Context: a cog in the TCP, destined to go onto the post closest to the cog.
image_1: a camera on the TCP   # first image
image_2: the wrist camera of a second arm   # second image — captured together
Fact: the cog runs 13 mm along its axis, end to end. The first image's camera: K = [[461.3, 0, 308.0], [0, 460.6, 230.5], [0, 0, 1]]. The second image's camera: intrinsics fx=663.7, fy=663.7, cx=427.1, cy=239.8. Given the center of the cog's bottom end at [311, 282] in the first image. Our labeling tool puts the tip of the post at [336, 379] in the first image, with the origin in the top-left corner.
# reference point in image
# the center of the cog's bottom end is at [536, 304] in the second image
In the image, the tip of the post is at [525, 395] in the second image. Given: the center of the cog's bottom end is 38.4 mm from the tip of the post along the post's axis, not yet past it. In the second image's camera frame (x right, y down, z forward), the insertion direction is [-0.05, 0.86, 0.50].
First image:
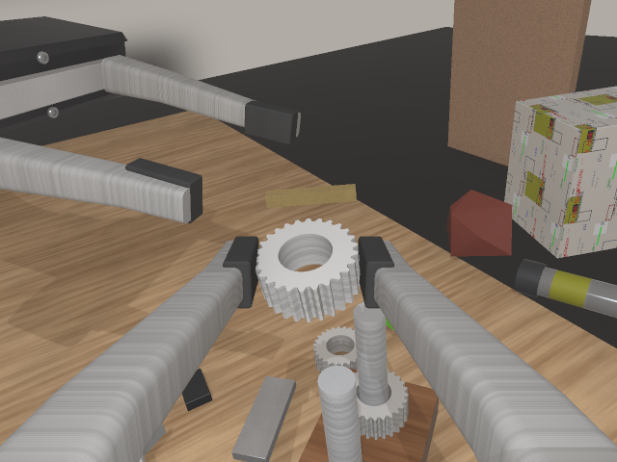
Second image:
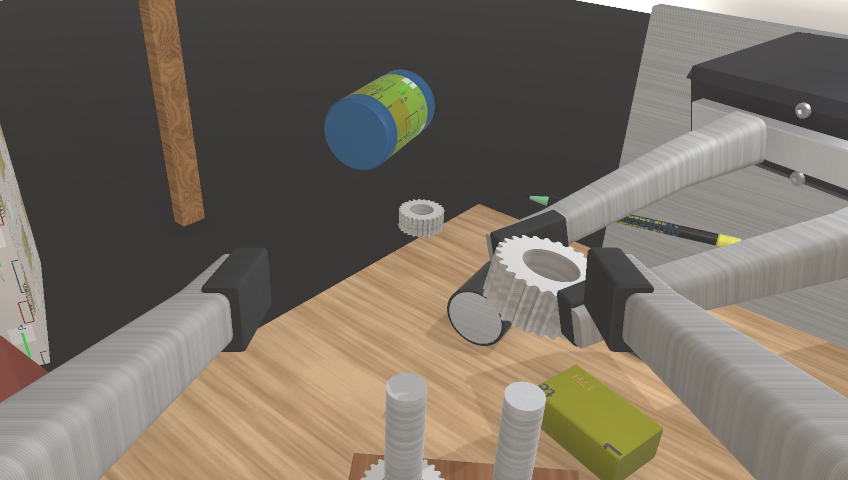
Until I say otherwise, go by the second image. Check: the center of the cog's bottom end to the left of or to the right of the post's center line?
Left
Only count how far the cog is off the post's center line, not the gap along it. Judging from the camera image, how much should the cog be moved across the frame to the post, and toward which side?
0.9 mm toward the right
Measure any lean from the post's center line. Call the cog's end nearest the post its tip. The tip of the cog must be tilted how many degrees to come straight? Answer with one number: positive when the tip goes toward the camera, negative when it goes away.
-4°
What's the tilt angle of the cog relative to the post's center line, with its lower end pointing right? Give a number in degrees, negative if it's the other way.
-10
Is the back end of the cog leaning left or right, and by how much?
Right, 10°
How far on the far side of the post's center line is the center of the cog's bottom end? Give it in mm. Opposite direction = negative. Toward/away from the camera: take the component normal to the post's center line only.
-5.9
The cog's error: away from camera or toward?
Toward the camera.
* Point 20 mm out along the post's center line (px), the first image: [331, 335]
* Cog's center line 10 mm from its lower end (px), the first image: [306, 259]
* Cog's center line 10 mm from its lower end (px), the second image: [547, 274]
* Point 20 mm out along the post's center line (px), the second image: [533, 345]
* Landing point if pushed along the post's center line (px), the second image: [519, 408]
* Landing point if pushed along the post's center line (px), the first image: [323, 371]
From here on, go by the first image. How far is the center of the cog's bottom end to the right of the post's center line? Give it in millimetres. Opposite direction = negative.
-4.1
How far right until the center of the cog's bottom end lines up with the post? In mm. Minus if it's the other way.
+4.1
